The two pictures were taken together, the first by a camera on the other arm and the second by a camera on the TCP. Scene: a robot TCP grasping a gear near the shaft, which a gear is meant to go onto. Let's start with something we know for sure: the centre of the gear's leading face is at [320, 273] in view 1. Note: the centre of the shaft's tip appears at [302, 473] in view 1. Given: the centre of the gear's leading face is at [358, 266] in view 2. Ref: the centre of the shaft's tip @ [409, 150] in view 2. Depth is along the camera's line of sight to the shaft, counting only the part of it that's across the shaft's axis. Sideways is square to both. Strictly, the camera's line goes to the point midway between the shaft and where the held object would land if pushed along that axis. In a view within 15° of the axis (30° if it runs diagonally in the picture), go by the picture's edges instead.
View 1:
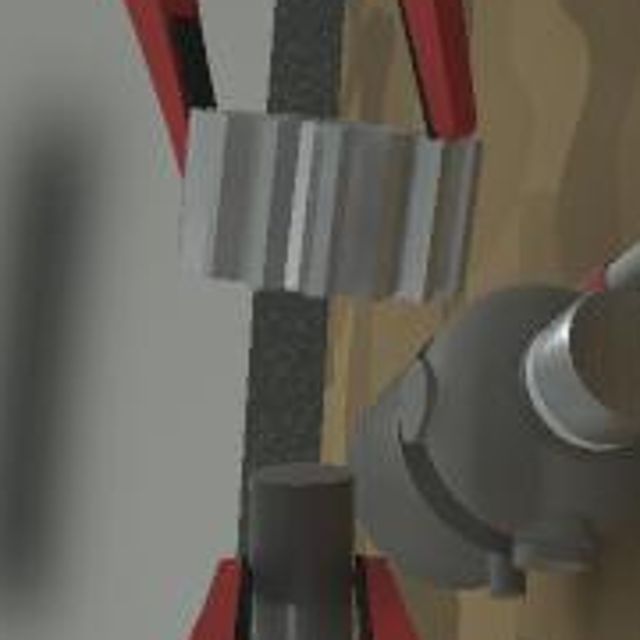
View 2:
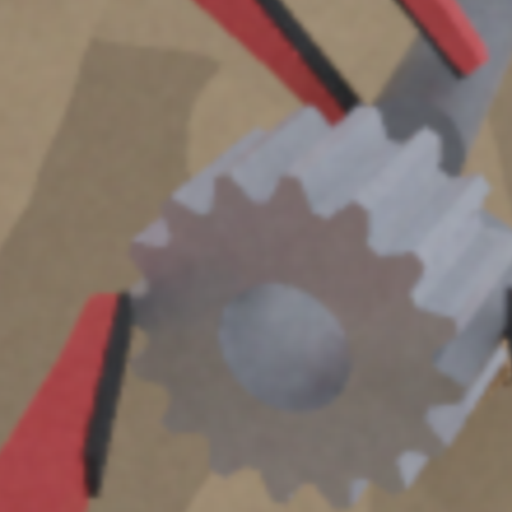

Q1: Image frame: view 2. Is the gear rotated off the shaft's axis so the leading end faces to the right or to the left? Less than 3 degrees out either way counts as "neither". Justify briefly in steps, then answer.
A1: Leading end at [358, 266]
10 mm back along its center line: [321, 307]
If it were straight, that would be at [336, 309]
The difference has a component of 13.9 px to the left
At about 9.95 px/mm, that's 13.9 / 9.95 = 1.4 mm
Its tail end leans asin(1.4 / 10) = 8° that way, so its leading end points to the right
=> Right

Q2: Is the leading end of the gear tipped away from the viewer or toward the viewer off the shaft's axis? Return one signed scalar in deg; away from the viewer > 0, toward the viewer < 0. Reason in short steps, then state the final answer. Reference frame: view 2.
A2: If it were straight, the gear would be seen about 29° from end-on
It's seen about 34° from end-on
Its tail end leans 34 - 29 = 5° away from the viewer, so its leading end points toward the viewer
=> -5

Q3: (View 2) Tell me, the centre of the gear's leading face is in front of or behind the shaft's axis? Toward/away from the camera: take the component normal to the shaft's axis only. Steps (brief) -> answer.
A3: View 2: leading end at [358, 266], shaft at [409, 150]
View 1: leading end at [320, 273], shaft at [302, 473]
Let g be the gap along the axis, d the offset away from view 2's camera, and s the offset to the right in view 2
s ≈ 1.0 mm
In view 2 it looks 13.3 mm out along the axis: 0.41 g + 0.91 d - 0.01 s = 13.3
In view 1 it looks 25.3 mm out along the axis: 0.98 g + 0.08 d + 0.19 s = 25.3
Solving: g = 25.4 mm, d = 3.2 mm
=> Behind
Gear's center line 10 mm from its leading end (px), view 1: [329, 195]
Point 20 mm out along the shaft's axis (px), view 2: [373, 218]
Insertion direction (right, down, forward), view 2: [0.21, -0.49, 0.85]
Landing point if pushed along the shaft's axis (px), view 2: [405, 175]
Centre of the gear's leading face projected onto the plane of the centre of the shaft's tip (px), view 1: [321, 469]

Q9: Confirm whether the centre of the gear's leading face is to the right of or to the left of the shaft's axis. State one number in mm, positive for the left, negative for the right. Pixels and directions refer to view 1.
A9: -2.5

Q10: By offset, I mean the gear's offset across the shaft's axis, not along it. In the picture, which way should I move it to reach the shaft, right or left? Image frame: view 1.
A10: left
